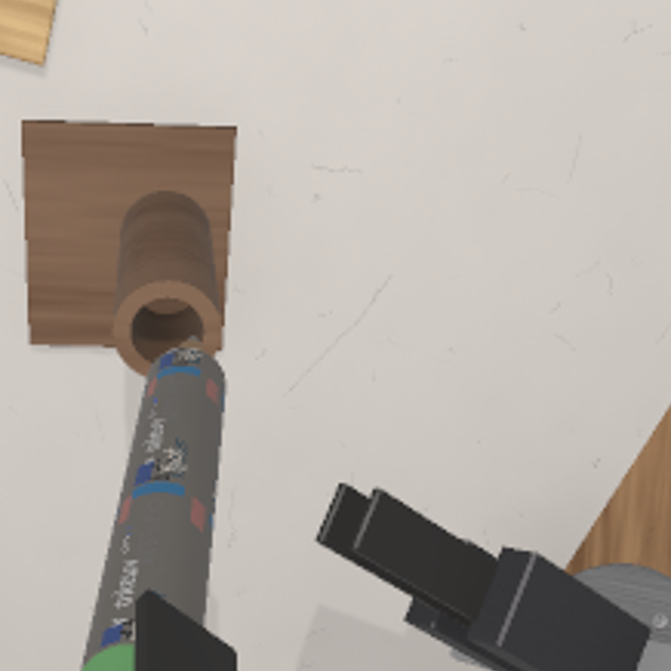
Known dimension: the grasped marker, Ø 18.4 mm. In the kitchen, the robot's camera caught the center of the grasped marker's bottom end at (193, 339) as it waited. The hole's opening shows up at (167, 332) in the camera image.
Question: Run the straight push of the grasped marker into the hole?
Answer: No. Tilt the grasped marker's rear end 5 degrees to the right, pivoting on its leading end. Move the grasped marker 7 mm to the left and 3 mm further from the camera. Then guide it straight in.

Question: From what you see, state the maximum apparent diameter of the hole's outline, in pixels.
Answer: 74 px

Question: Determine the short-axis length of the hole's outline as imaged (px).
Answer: 68 px

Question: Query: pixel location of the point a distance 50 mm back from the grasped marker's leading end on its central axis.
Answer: (178, 433)

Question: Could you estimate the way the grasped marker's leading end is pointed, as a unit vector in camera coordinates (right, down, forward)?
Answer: [0.08, -0.54, 0.84]

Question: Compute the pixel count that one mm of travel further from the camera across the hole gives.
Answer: 3.6

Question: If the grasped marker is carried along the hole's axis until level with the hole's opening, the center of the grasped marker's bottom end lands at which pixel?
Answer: (192, 321)

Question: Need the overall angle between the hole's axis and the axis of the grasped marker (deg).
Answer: 5 degrees
